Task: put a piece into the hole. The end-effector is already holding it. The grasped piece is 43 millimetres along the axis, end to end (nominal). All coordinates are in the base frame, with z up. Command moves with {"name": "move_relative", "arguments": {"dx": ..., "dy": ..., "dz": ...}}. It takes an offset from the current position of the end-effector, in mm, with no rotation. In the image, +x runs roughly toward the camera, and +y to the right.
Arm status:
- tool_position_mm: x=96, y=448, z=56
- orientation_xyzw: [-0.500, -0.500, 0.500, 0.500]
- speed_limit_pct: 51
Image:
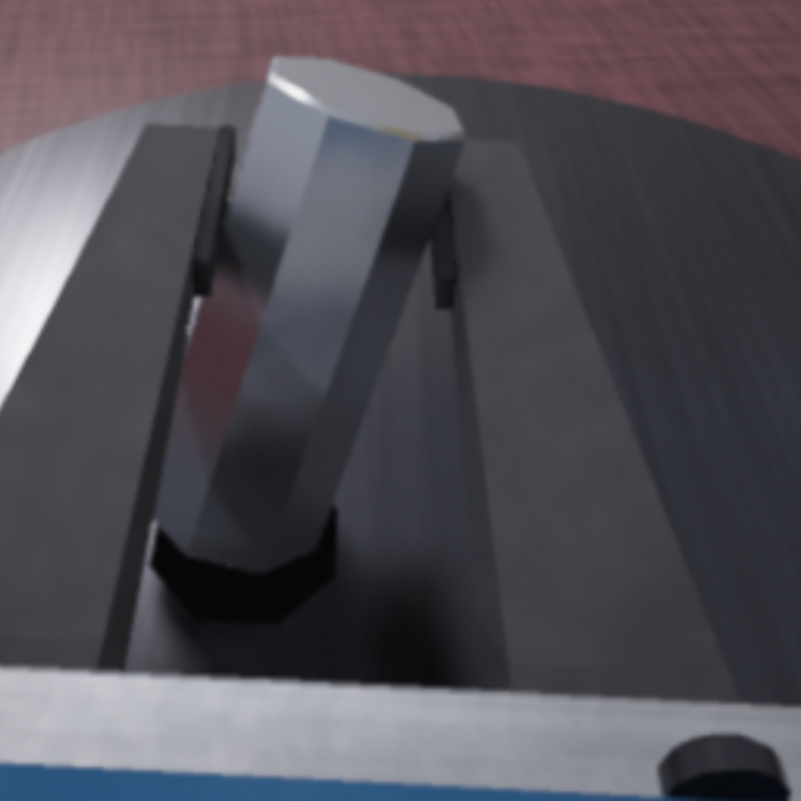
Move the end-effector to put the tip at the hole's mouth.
{"name": "move_relative", "arguments": {"dx": 1, "dy": 2, "dz": -3}}
